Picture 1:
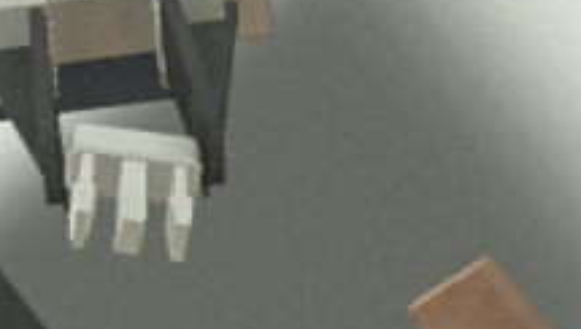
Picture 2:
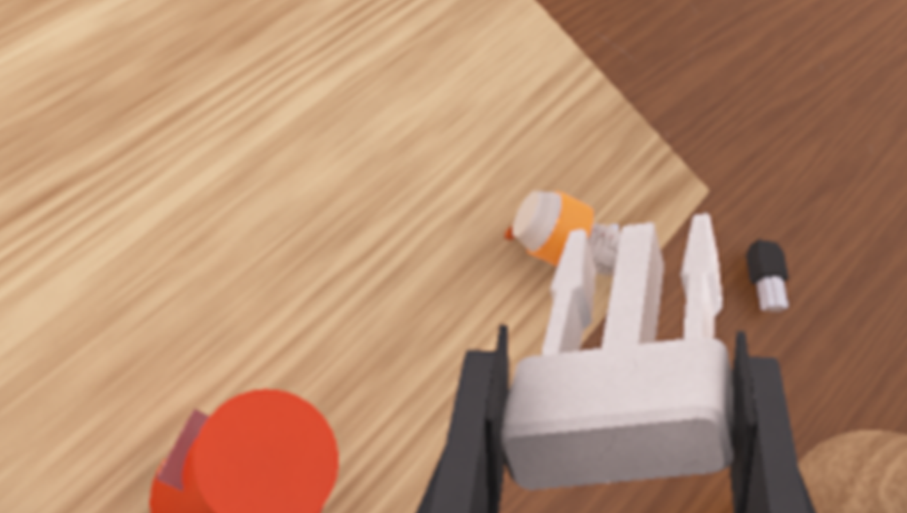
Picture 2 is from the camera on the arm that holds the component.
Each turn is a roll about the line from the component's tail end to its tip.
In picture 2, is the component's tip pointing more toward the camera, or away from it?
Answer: away

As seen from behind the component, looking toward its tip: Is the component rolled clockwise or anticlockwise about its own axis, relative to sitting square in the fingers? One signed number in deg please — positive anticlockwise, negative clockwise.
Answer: +13.8
